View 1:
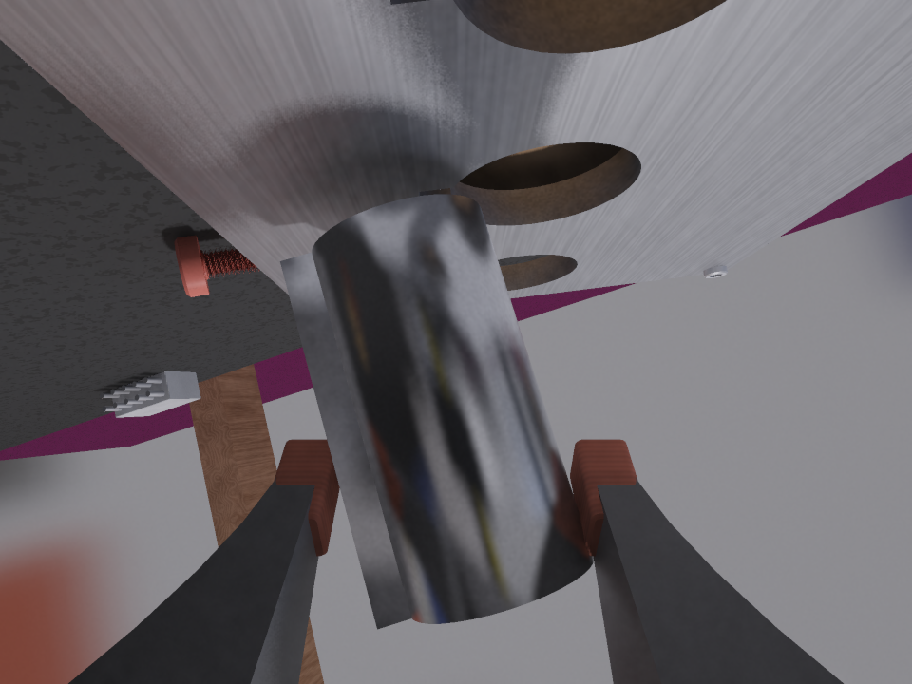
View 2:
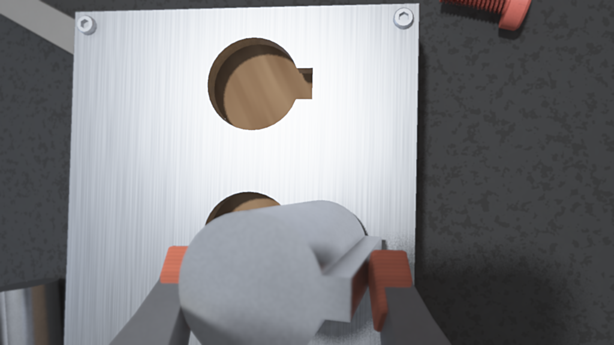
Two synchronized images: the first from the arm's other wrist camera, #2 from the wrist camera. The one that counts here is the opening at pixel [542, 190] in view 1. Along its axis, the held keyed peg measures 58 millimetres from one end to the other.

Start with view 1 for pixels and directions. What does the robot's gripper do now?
Tilt the held keyed peg's rear end 9° to the left, pivoting on its tip. Move the held keyed peg 25.2 mm to the right and 2.2 mm away from the viewer. Then push it straight in.
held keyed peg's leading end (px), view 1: (397, 235)
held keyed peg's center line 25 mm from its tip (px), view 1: (440, 378)
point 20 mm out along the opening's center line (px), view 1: (561, 304)
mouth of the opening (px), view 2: (248, 238)
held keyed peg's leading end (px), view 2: (321, 244)
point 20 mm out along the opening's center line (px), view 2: (231, 248)
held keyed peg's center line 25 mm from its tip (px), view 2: (298, 258)
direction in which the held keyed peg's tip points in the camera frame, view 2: [0.27, 0.03, 0.96]
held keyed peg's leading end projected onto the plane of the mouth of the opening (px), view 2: (322, 242)
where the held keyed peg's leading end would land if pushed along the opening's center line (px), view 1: (394, 207)
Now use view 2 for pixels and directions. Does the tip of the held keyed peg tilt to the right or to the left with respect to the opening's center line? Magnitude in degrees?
9° right
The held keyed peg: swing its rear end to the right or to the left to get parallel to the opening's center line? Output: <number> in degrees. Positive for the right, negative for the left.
9
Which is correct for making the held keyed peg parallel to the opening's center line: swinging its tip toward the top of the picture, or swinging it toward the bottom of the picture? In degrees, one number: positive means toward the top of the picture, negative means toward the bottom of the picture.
1
